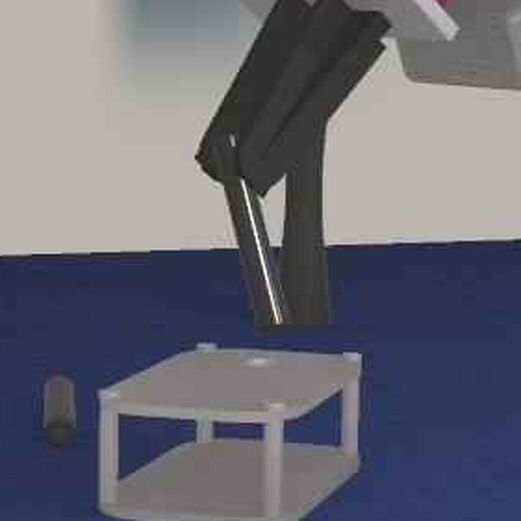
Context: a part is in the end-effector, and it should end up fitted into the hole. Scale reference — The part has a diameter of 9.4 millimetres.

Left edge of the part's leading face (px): (264, 334)
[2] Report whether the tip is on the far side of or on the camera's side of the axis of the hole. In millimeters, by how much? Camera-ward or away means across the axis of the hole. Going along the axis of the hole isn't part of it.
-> Can't tell exactly from this view: probably between 6.0 mm to the camera's side and 6.0 mm to the far side. I'd look again from closer, or from another side.
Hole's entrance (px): (263, 363)
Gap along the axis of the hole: 8.8 mm
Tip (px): (275, 332)
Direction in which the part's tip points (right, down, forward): [0.28, 0.92, -0.27]
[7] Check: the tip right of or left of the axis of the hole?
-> Right
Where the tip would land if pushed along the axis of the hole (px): (275, 361)
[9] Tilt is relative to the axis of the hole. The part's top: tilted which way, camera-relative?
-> Away from the camera.
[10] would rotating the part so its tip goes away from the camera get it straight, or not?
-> yes
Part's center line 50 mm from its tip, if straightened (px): (278, 164)
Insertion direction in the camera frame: [-0.03, 1.00, 0.06]
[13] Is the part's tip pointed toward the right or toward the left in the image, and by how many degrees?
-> Toward the right, 14°
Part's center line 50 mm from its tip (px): (236, 174)
